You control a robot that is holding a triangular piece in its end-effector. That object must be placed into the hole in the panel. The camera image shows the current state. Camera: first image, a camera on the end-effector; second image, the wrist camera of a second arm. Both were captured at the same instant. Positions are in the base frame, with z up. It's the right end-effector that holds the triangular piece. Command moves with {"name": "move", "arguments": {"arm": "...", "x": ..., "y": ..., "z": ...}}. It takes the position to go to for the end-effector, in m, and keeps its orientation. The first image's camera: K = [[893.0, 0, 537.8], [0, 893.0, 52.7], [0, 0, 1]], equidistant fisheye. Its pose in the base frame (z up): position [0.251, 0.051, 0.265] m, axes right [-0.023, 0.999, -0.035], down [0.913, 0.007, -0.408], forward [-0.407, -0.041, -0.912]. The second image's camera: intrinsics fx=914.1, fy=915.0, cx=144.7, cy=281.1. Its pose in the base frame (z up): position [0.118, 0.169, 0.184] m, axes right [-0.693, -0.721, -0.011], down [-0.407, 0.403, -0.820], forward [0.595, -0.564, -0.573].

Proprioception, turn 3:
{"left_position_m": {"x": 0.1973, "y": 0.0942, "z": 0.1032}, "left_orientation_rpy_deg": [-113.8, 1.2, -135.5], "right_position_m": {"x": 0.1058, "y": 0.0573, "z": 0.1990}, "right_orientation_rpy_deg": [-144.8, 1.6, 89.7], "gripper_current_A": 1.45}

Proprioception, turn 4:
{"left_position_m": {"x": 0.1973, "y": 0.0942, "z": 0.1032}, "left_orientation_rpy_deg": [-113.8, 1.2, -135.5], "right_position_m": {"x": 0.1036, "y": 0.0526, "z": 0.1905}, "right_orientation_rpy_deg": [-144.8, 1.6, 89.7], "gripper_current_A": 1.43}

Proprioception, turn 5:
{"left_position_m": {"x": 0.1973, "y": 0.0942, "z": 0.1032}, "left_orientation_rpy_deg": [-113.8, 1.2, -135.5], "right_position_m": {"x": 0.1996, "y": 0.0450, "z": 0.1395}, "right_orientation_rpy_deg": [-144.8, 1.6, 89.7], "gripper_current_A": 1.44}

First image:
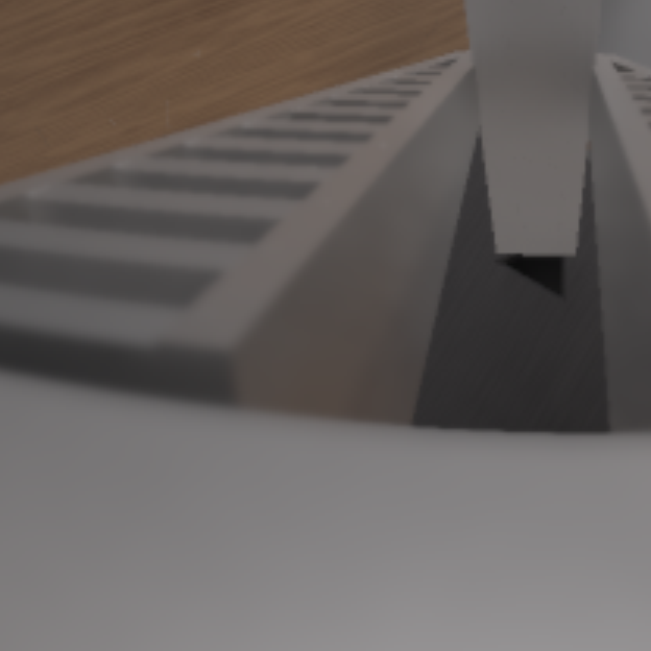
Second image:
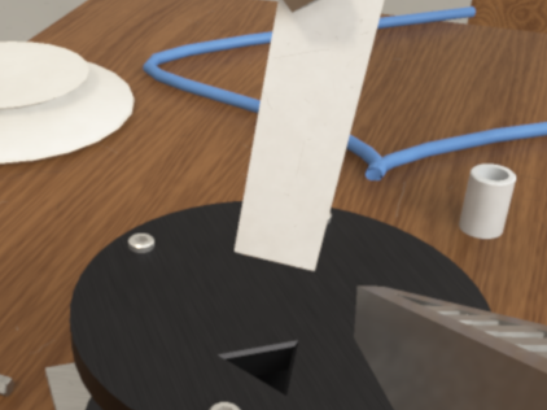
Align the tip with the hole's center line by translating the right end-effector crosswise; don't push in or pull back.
{"name": "move", "arguments": {"arm": "right", "x": 0.1997, "y": 0.0450, "z": 0.1395}}
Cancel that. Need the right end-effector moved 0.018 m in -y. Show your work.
Now at {"x": 0.1996, "y": 0.0450, "z": 0.1395}
Move by {"x": 0.0000, "y": -0.0180, "z": 0.0000}
x: 0.1996 + 0.0000 = 0.1996
y: 0.0450 - 0.0180 = 0.0270
z: 0.1395 + 0.0000 = 0.1395
Final answer: {"name": "move", "arguments": {"arm": "right", "x": 0.1996, "y": 0.0270, "z": 0.1395}}
